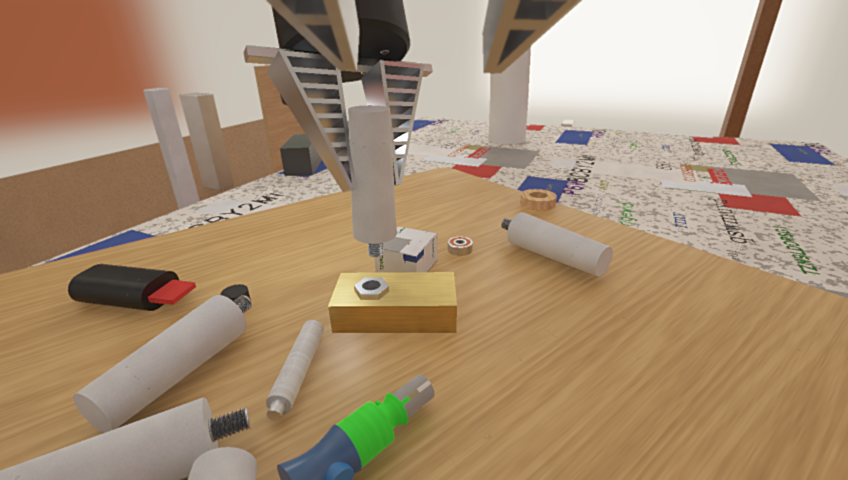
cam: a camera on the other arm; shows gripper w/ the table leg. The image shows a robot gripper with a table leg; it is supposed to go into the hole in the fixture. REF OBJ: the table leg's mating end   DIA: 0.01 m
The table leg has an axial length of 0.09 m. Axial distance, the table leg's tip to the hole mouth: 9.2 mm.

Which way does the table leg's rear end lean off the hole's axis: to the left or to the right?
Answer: right

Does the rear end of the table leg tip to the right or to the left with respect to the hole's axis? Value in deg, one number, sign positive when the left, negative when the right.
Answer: -2

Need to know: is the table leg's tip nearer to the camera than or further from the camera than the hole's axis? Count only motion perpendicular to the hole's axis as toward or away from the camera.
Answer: further

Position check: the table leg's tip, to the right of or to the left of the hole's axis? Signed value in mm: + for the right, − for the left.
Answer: +4.5

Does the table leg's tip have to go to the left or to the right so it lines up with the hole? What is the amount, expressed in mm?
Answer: 4.5 mm left

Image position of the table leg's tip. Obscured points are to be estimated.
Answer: (375, 254)

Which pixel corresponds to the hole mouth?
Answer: (371, 285)

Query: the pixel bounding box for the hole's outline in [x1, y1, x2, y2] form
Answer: [361, 280, 380, 290]

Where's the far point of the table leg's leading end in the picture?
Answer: (375, 250)

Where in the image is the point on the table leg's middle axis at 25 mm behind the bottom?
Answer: (374, 218)

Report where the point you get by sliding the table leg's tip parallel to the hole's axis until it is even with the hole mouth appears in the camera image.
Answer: (376, 266)

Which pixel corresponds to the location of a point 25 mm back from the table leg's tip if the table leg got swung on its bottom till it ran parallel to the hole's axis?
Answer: (373, 218)
